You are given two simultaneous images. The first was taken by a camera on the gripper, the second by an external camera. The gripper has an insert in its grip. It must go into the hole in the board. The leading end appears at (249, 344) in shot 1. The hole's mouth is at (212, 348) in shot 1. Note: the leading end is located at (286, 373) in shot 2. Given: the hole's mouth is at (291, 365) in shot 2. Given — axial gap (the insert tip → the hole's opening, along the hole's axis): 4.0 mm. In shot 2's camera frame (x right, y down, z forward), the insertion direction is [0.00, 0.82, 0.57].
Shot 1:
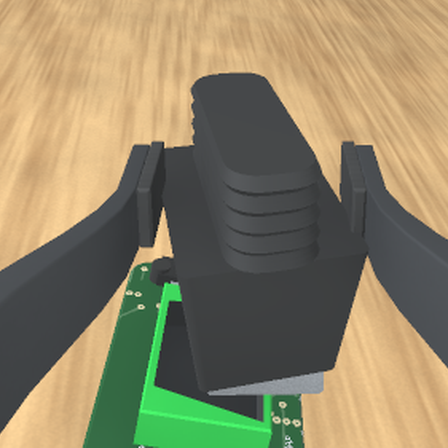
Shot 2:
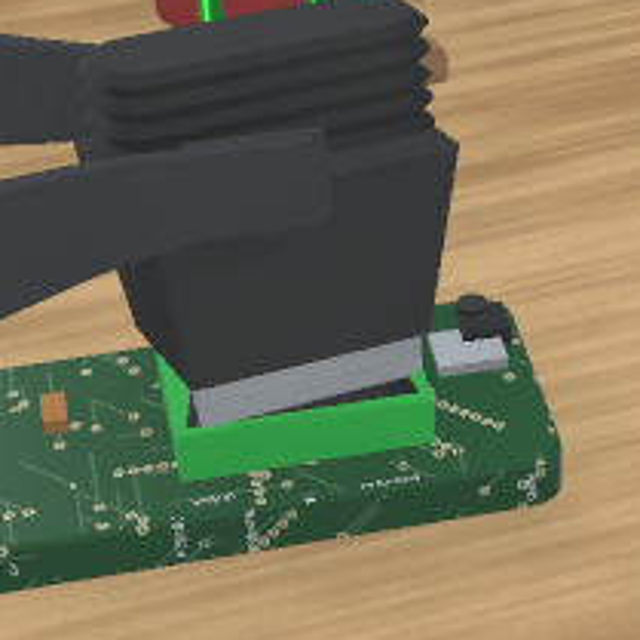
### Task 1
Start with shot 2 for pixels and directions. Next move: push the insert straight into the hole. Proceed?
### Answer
No. Tilt the insert's top 11.4° nearer to the camera, pivoting on its leading end. Turn it 12.9° clockwise, as seen from its top. Shift the insert 0.1 cm to the right and 0.7 cm further from the camera. Then guide it straight in.
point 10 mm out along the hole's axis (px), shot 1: (221, 308)
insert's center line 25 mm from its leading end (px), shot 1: (248, 237)
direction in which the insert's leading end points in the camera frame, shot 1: [0.00, 0.95, 0.32]
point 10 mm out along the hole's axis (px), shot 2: (287, 308)
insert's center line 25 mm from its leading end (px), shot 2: (270, 207)
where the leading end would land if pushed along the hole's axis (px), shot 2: (288, 396)
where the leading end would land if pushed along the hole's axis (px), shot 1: (245, 359)
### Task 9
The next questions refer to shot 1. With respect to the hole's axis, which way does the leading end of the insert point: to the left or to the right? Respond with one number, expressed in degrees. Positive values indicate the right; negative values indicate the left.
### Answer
11.4
